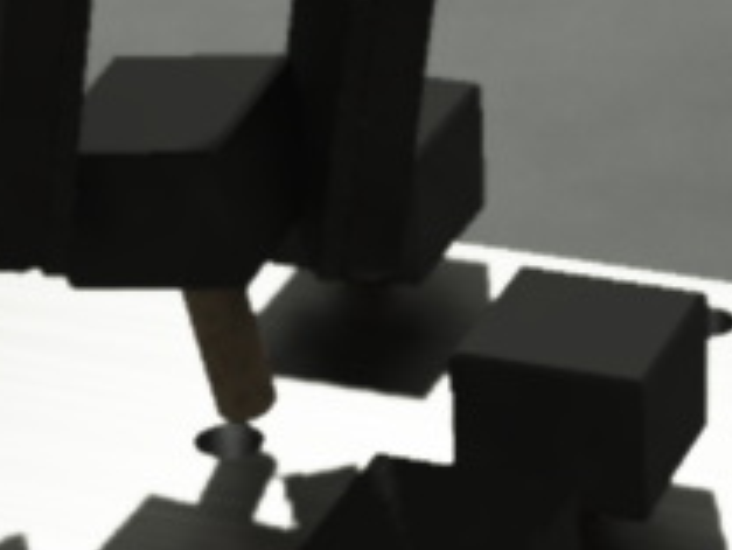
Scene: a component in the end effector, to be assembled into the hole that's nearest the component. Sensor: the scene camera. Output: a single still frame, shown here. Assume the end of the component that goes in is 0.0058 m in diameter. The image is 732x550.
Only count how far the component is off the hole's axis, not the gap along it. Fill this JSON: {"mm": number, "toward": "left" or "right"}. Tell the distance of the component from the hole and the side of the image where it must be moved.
{"mm": 2.0, "toward": "left"}
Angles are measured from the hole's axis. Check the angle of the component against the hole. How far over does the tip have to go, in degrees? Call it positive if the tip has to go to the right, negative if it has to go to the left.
-10.7°
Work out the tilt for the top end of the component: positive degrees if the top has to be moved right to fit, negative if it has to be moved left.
+10.7°
